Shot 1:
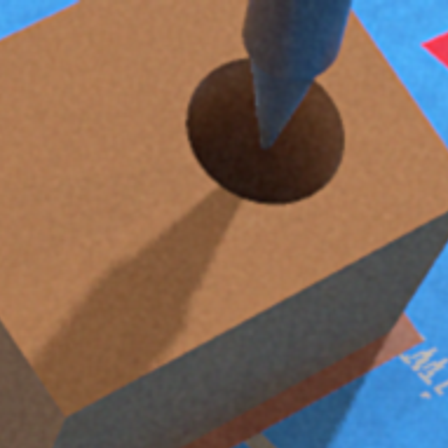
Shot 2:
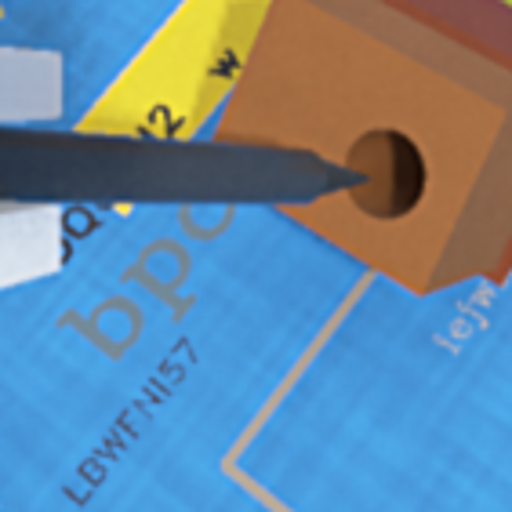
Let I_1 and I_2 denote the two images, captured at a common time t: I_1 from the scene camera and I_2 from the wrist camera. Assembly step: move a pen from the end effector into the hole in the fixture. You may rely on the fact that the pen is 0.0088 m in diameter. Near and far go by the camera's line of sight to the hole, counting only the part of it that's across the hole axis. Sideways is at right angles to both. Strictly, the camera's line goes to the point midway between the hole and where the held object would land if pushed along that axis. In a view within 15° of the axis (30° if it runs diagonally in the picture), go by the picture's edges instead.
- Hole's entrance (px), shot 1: [265, 130]
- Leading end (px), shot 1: [265, 145]
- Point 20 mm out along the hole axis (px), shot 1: [315, 28]
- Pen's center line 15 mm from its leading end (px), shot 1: [284, 67]
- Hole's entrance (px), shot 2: [384, 174]
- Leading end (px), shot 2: [369, 179]
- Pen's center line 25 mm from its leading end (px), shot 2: [286, 175]
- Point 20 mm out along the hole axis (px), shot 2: [326, 184]
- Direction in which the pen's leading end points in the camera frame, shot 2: [0.44, 0.10, 0.89]
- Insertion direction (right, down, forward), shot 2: [0.39, 0.00, 0.92]
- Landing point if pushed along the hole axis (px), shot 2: [372, 178]
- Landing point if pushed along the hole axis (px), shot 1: [262, 152]
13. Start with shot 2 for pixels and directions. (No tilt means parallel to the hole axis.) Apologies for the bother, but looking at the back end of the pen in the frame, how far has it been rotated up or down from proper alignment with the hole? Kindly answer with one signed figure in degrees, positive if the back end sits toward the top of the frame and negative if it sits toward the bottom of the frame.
+6°
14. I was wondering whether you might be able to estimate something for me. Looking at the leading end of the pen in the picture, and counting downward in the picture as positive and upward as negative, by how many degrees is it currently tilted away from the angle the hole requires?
+6°
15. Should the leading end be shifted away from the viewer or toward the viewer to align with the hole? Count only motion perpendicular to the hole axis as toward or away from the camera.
Toward
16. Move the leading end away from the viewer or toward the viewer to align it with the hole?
Toward
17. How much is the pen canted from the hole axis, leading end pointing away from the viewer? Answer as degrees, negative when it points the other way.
-2
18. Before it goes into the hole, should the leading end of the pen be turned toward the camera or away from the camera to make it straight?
away
